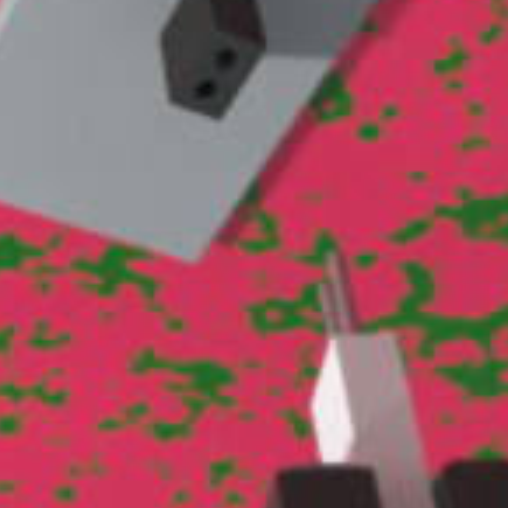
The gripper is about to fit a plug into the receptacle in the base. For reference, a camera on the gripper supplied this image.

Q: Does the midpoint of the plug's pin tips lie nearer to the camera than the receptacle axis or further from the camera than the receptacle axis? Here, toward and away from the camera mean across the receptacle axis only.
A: Further

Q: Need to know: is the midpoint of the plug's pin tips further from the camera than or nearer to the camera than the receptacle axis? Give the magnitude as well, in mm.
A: 3.5 mm further

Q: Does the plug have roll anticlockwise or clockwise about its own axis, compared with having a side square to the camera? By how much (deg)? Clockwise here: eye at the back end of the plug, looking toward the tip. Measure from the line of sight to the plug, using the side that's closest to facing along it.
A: 19 deg clockwise

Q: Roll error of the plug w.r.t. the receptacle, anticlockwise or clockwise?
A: Anticlockwise

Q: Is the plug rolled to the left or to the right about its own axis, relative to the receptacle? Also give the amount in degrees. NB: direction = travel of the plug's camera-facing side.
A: 22 deg left

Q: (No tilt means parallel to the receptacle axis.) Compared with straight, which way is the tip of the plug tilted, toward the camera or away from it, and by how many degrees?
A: Toward the camera, 5°
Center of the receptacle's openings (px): (218, 75)
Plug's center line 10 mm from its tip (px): (354, 379)
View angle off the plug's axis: 50 deg
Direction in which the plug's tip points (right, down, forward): [0.00, -0.76, 0.65]
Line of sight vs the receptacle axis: 37 deg
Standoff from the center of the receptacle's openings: 21.9 mm
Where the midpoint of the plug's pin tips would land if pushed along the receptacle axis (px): (288, 93)
